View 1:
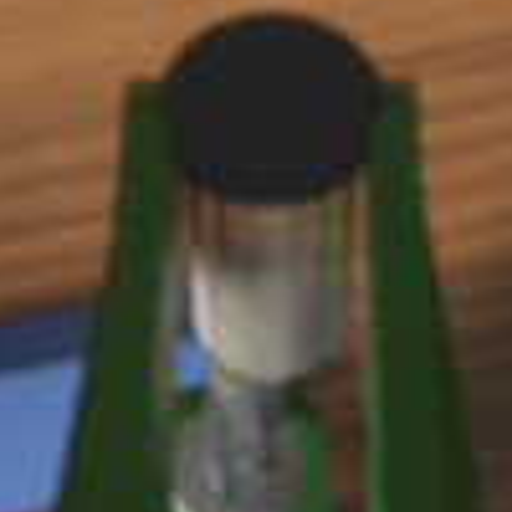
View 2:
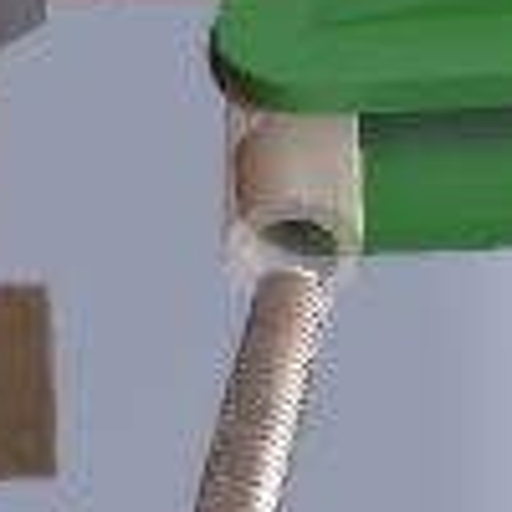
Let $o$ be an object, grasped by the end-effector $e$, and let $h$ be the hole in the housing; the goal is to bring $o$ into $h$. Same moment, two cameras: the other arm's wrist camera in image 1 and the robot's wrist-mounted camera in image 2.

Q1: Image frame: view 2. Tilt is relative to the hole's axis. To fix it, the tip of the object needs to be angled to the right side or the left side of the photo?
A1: It needs to be angled to the left side.

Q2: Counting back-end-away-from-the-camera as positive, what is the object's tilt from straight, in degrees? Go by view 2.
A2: -2 degrees

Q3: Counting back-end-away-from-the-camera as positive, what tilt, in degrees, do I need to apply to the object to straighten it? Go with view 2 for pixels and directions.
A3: 2 degrees

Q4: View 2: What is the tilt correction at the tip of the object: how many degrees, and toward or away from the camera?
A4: 2° toward the camera

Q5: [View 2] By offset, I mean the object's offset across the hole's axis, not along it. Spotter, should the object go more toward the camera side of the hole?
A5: No

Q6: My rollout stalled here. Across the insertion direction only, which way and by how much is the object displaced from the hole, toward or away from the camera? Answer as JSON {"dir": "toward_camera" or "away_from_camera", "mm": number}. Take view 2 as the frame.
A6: {"dir": "toward_camera", "mm": 2.0}
